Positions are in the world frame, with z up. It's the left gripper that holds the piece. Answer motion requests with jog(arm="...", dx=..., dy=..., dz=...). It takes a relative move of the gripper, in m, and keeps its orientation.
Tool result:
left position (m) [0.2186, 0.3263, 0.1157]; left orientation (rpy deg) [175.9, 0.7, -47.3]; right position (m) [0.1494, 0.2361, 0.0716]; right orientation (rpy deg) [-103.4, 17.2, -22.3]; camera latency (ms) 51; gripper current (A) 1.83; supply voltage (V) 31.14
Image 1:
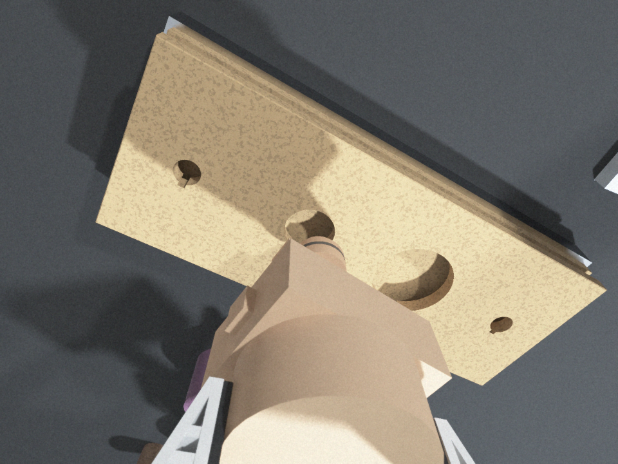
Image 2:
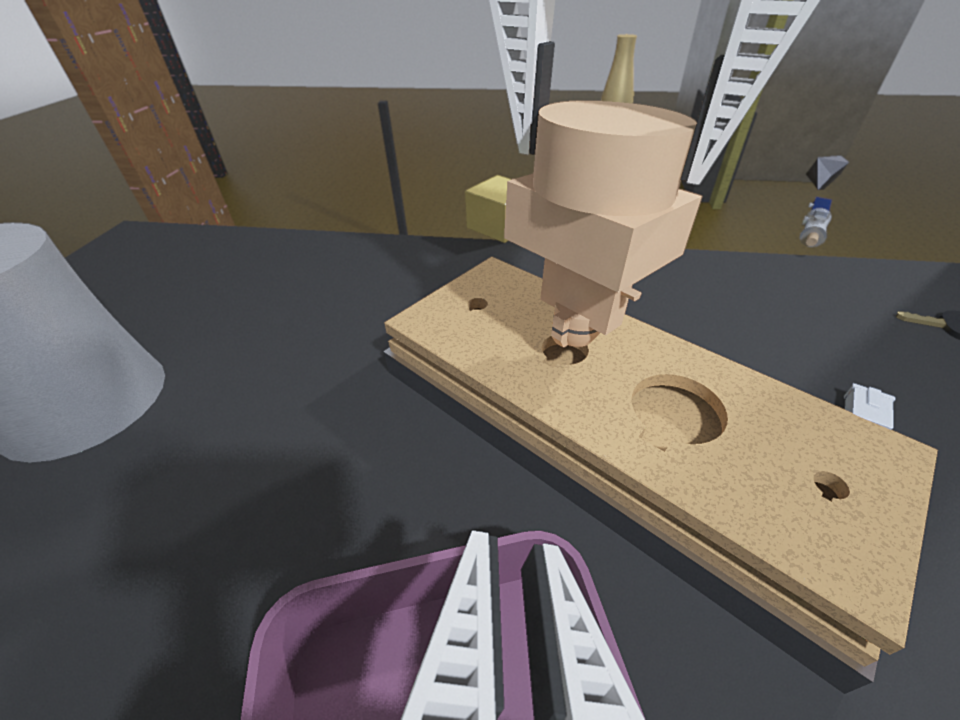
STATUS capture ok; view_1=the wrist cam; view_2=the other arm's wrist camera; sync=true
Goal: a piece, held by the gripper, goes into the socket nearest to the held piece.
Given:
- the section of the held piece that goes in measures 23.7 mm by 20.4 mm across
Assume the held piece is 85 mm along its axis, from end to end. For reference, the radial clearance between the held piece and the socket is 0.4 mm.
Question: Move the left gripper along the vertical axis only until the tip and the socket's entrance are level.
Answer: jog(arm="left", dx=0.0000, dy=0.0000, dz=-0.0106)

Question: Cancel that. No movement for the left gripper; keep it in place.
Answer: jog(arm="left", dx=0.0000, dy=0.0000, dz=0.0000)

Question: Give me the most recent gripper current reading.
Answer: 1.83 A
